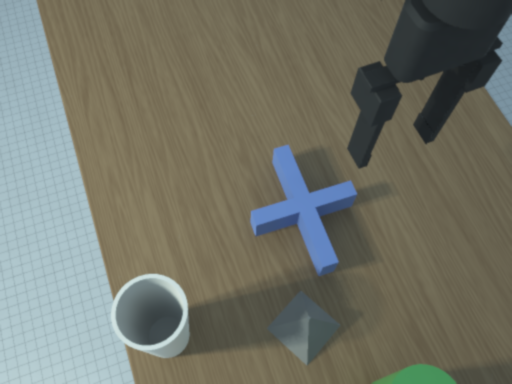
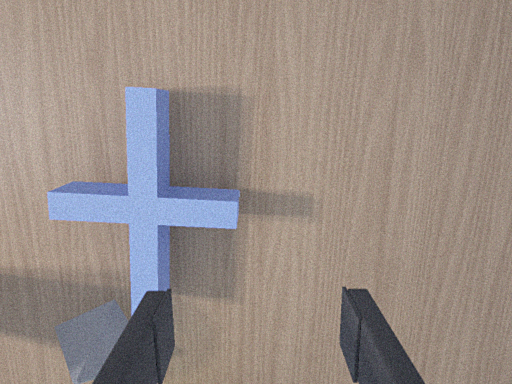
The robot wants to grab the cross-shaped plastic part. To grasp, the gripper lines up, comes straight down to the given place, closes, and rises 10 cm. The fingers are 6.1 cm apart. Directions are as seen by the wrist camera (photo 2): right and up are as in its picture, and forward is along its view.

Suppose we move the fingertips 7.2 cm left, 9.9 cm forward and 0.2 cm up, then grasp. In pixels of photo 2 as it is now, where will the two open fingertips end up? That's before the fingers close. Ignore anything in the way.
(95, 261) and (191, 260)

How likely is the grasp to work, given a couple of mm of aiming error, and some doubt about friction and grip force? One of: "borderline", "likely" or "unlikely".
borderline
